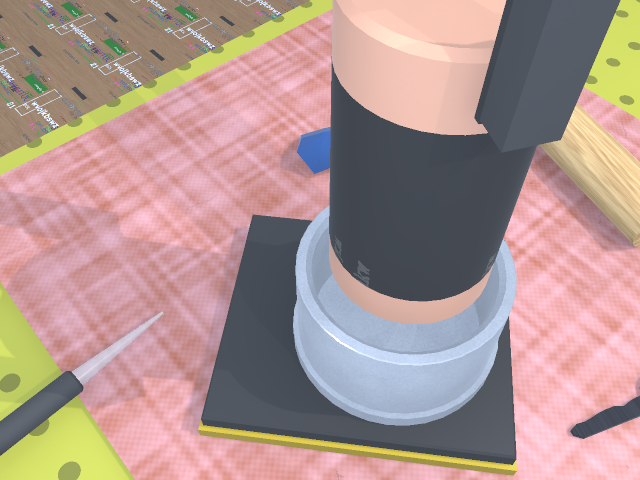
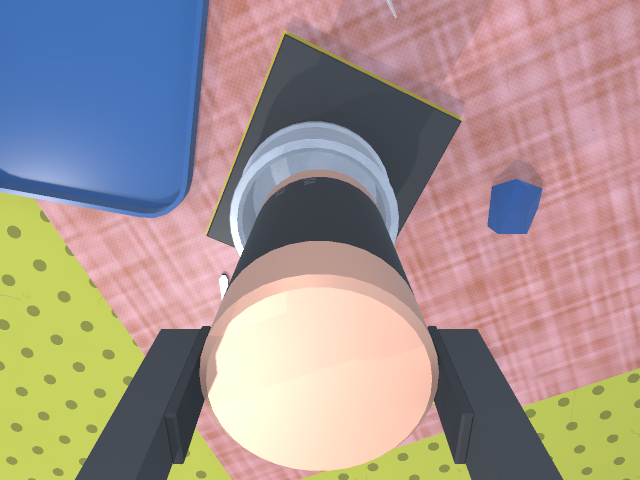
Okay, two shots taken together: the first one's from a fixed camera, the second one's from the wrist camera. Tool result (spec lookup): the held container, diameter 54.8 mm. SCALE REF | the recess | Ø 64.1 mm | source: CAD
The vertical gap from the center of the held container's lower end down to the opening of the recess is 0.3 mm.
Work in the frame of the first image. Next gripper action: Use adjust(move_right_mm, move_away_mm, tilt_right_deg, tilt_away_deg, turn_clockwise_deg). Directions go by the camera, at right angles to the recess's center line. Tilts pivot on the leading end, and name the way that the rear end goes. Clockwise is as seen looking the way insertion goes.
adjust(-0.5, -3.1, 0, 0, 0)
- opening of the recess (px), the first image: (405, 264)
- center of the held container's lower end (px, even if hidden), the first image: (408, 257)
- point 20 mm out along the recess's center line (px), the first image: (412, 228)
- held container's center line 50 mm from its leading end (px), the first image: (427, 153)
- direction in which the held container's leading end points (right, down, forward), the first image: [0.00, 0.61, 0.79]
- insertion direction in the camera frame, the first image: [0.00, 0.61, 0.79]
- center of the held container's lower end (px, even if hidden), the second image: (319, 229)
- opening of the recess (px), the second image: (314, 224)
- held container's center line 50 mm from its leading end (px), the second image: (319, 280)
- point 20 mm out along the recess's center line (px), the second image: (313, 241)
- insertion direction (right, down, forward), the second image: [0.00, -0.37, 0.93]
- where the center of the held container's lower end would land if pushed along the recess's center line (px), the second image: (319, 229)
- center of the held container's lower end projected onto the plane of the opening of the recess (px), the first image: (408, 257)
